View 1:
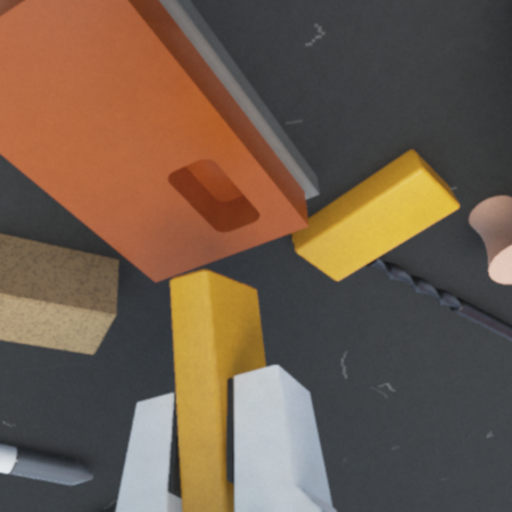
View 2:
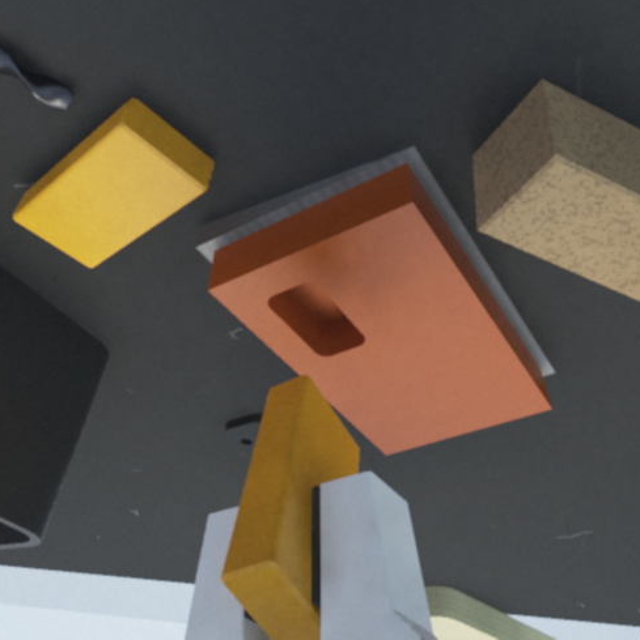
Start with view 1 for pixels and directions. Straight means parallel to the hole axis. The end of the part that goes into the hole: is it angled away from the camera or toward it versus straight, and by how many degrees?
Toward the camera, 18°
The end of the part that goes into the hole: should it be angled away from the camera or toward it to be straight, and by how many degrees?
Away from the camera, 18°
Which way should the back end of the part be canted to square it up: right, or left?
It should be canted left.
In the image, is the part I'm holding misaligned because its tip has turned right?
No
